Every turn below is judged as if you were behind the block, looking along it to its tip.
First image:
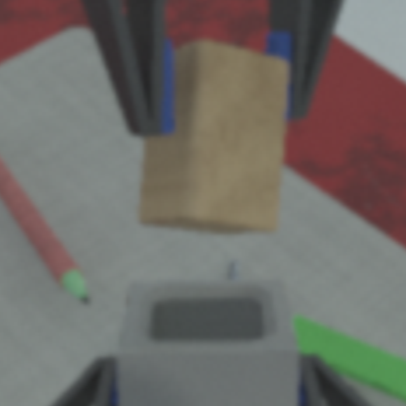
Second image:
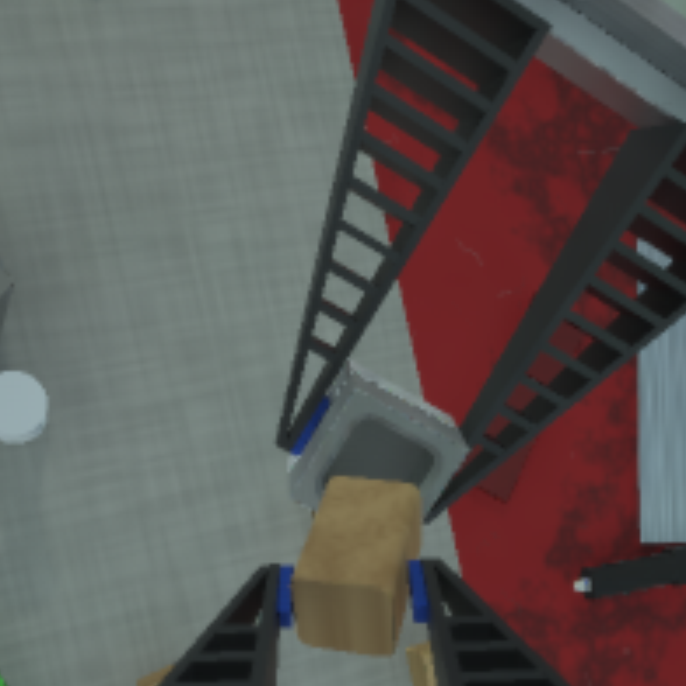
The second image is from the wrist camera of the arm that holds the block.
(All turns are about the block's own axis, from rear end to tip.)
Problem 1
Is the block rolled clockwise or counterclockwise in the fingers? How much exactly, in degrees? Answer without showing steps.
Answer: 2° counterclockwise
